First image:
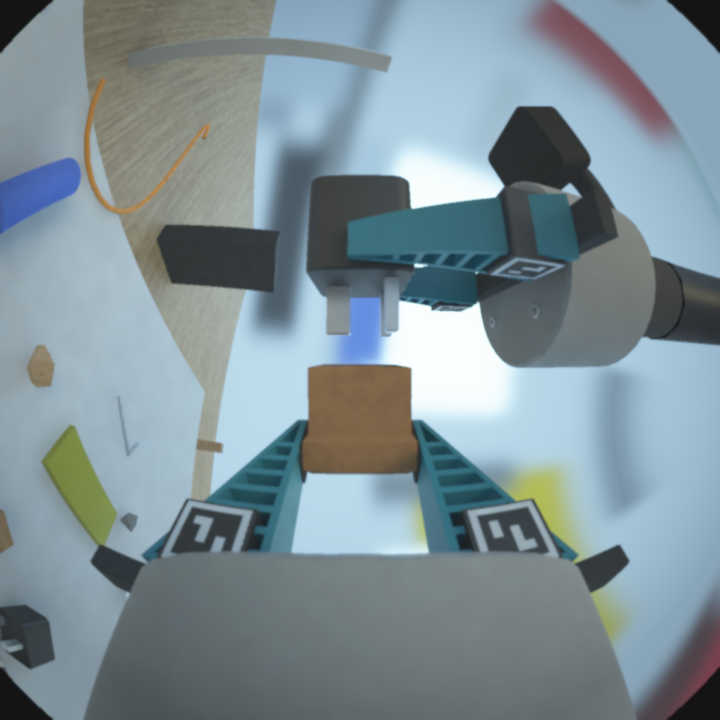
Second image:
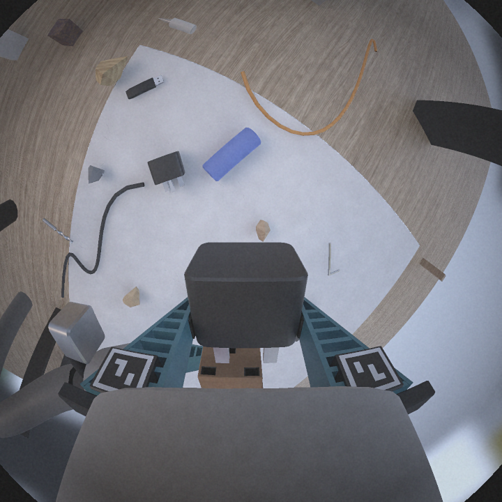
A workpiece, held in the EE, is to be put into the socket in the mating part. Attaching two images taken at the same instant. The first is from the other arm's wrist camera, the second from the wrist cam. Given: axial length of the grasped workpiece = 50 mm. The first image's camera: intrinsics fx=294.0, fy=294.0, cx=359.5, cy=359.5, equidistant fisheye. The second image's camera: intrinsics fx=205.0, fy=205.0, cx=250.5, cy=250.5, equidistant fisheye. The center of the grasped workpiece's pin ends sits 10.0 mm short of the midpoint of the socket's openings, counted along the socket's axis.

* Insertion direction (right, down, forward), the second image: [-0.01, 0.92, 0.39]
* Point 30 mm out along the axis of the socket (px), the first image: (360, 271)
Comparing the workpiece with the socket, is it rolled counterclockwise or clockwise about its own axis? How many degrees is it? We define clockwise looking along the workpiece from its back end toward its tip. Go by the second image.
0°
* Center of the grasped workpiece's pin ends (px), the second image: (246, 346)
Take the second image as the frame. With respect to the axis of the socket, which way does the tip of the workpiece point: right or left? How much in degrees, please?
0°
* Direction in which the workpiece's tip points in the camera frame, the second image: [-0.01, 0.92, 0.39]
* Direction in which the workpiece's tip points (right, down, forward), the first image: [0.00, 1.00, 0.01]
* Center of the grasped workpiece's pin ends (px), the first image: (360, 335)
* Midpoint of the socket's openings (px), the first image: (360, 365)
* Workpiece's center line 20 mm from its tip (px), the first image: (360, 278)
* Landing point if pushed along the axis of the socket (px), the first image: (360, 364)
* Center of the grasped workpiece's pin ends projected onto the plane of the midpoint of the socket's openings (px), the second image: (246, 357)
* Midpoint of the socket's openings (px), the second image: (230, 357)
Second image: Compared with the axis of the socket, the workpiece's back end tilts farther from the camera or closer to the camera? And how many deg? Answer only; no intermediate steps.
0°
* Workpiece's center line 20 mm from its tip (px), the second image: (246, 317)
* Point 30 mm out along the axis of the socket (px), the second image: (227, 316)
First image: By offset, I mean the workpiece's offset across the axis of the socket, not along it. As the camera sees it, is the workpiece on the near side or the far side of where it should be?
the far side
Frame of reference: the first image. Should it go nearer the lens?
Yes
